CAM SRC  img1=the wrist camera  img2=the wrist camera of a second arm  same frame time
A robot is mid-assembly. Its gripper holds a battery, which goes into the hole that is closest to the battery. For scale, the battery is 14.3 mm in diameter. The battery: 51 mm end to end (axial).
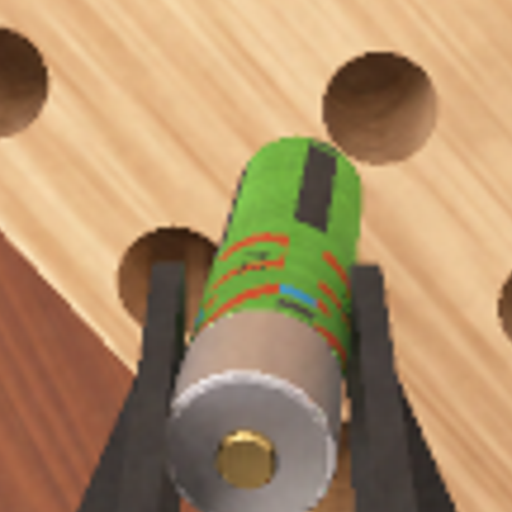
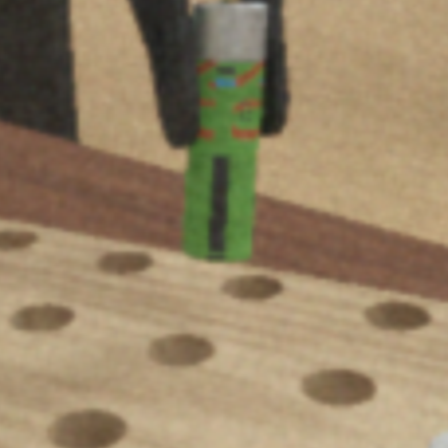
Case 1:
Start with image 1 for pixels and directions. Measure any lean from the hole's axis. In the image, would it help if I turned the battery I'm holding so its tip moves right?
No
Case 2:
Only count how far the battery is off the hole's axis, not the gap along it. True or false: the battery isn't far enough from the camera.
False
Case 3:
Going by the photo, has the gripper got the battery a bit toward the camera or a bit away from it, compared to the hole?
A bit away from the camera, 3.2 mm.
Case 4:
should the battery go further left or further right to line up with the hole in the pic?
further right
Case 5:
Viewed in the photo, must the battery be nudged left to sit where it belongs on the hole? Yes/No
No
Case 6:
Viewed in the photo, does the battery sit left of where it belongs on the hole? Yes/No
Yes
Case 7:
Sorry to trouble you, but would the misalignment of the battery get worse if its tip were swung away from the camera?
No
